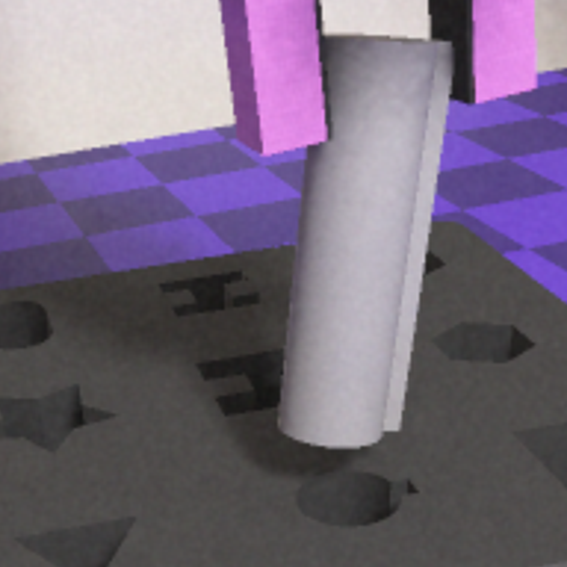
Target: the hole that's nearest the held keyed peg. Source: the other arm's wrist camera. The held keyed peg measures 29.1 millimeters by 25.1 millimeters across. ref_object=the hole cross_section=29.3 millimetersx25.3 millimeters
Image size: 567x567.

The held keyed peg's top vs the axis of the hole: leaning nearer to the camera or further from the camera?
further

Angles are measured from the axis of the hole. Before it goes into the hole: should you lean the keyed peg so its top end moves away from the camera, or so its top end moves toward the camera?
toward

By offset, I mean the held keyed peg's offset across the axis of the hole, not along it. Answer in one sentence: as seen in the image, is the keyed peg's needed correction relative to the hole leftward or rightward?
Its needed correction is rightward.

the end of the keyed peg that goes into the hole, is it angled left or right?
left

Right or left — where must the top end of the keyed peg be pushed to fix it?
It must be pushed to the left.

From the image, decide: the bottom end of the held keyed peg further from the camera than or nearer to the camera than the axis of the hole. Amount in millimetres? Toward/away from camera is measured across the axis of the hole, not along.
further, 8.3 mm

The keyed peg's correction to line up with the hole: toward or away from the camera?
Toward
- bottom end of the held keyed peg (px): (329, 428)
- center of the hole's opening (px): (348, 497)
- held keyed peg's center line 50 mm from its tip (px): (355, 217)
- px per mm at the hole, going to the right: 4.2
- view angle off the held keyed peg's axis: 70°
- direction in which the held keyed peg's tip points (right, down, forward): [-0.05, 0.90, 0.43]
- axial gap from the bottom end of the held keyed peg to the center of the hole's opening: 14.4 mm
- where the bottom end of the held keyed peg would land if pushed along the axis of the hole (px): (329, 479)
